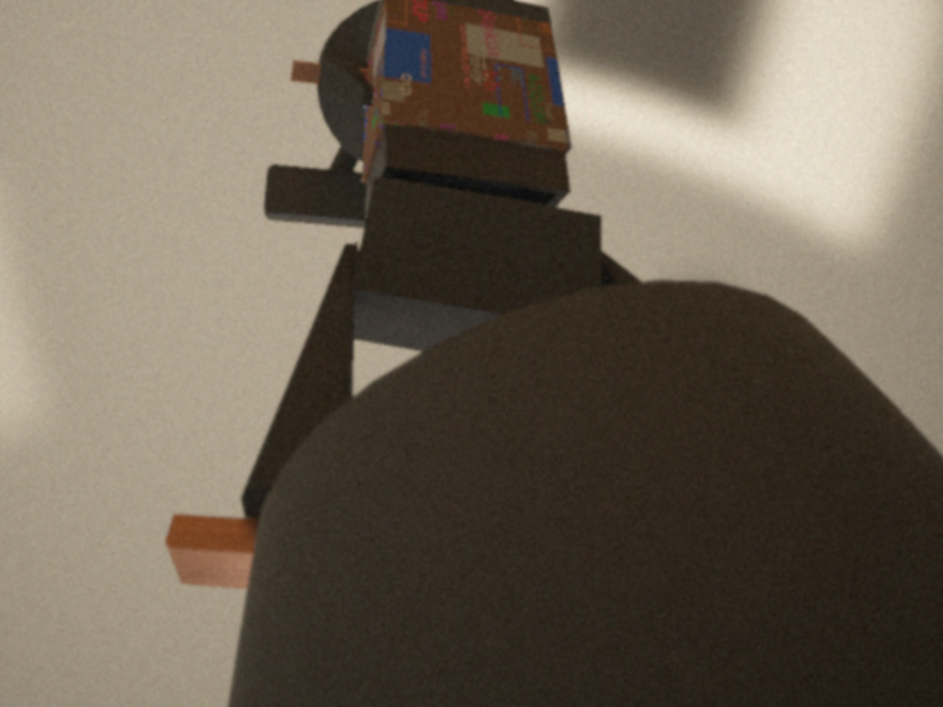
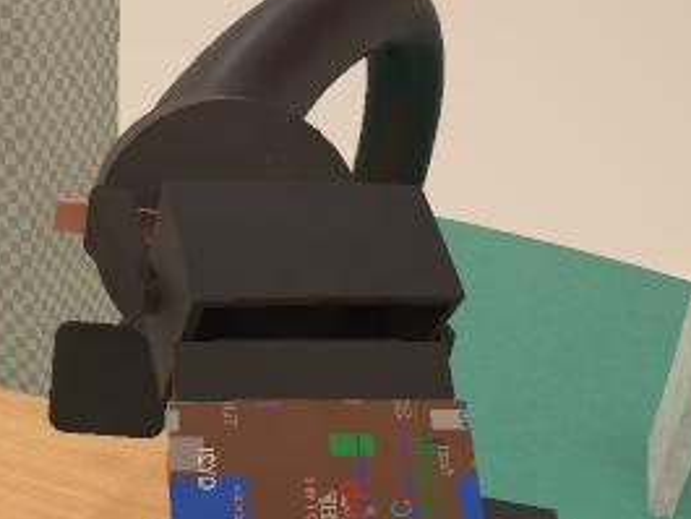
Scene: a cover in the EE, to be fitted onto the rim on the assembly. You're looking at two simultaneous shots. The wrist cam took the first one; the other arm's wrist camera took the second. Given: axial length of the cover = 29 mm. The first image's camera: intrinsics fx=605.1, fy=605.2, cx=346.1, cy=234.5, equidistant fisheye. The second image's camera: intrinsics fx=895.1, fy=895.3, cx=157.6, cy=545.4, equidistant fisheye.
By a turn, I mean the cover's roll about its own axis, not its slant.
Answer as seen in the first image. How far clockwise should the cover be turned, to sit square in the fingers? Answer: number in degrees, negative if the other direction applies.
-0.5
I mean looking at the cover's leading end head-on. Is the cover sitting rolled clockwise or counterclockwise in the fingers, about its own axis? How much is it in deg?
counterclockwise, 0.5°
